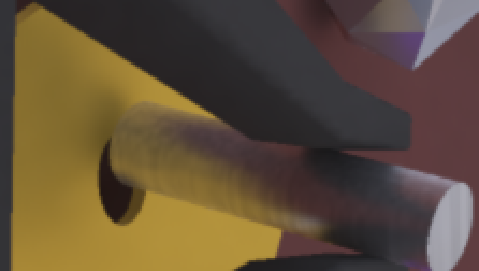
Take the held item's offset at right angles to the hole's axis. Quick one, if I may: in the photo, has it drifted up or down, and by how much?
Up, 4.8 mm
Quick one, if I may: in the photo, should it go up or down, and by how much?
Down, 4.8 mm
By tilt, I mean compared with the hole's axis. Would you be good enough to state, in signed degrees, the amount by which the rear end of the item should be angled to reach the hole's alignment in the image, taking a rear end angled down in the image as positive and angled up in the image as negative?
-13°
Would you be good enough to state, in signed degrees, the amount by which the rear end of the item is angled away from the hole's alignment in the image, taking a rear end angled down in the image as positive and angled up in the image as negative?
+13°
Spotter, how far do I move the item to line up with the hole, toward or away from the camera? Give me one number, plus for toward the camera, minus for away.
-2.0 mm
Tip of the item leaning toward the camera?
No
